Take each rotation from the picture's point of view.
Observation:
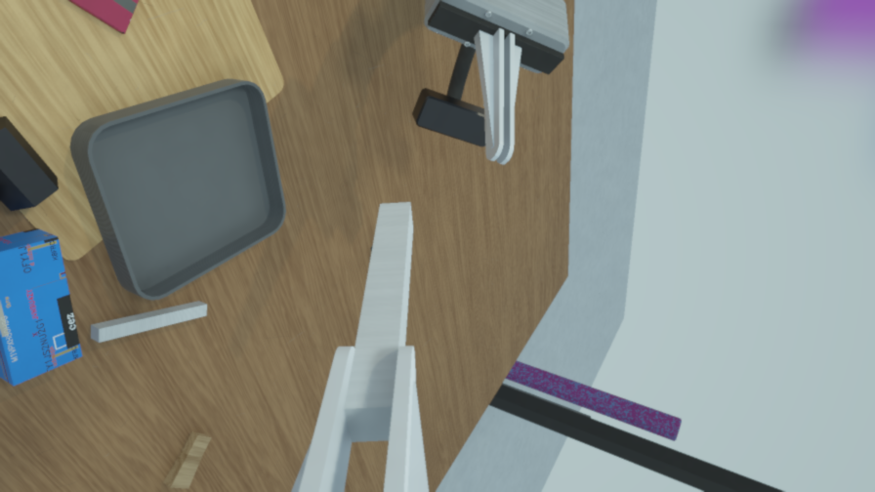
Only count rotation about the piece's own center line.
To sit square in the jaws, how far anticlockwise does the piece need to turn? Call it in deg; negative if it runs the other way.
-2.7
